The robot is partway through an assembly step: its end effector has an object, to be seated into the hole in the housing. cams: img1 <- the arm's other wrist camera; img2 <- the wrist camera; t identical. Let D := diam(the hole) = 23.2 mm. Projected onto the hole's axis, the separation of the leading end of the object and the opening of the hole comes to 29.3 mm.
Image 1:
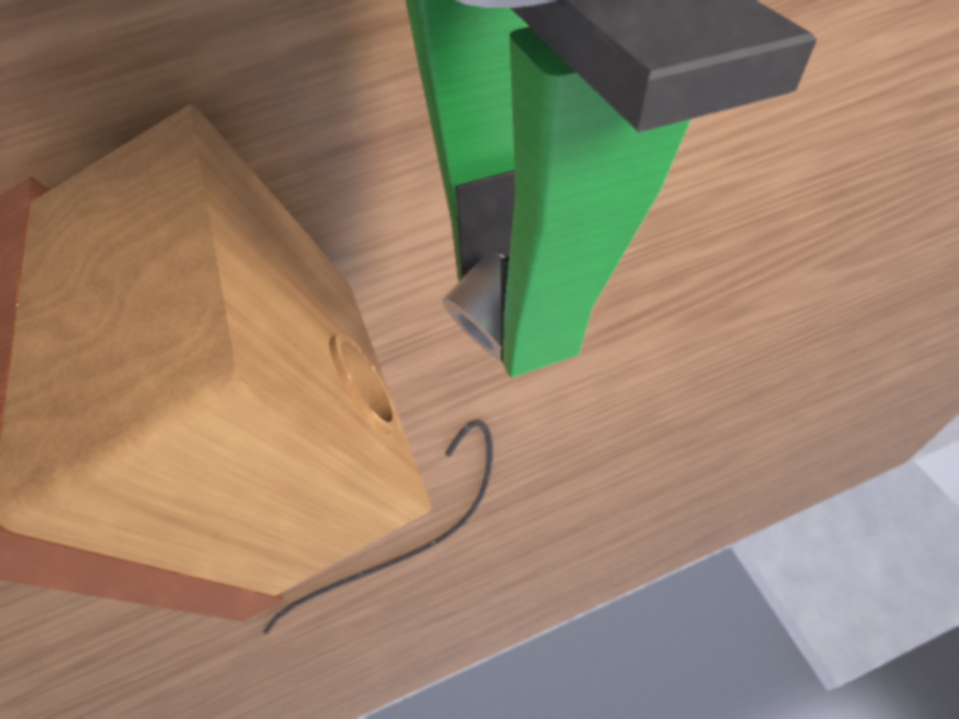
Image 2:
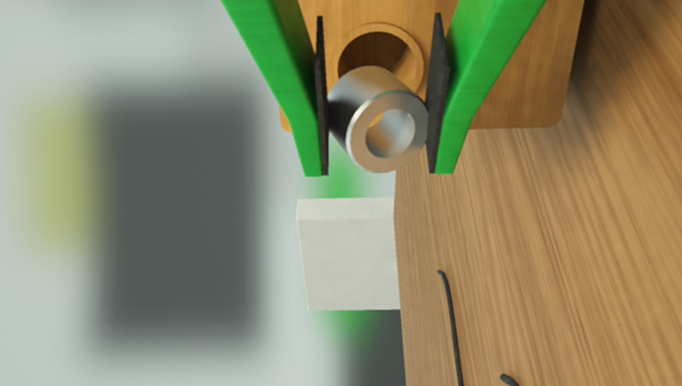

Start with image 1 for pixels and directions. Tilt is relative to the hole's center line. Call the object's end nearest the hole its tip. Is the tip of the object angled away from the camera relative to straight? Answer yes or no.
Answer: no
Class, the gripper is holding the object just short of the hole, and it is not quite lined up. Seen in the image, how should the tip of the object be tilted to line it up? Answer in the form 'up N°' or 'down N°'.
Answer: up 16.1°
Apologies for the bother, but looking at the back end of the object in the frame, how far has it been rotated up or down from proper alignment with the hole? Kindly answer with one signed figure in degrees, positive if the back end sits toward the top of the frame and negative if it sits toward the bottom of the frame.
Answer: +16.1°
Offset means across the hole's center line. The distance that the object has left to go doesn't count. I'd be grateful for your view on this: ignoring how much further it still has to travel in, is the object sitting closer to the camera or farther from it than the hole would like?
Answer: closer
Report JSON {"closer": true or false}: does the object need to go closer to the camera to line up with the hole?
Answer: {"closer": false}
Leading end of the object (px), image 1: [474, 331]
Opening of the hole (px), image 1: [367, 381]
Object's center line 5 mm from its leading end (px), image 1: [488, 316]
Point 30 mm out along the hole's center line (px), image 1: [473, 321]
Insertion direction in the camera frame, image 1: [-0.87, 0.49, 0.06]
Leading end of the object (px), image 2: [364, 106]
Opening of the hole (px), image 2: [376, 69]
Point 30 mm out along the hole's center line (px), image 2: [381, 114]
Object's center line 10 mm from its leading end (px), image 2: [380, 123]
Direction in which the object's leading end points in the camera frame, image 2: [-0.35, -0.51, 0.78]
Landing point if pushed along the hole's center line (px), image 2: [361, 63]
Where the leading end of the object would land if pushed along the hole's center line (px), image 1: [368, 391]
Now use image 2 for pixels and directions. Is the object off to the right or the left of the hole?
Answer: It's off to the left.
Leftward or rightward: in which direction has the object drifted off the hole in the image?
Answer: Leftward
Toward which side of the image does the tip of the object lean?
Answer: Left
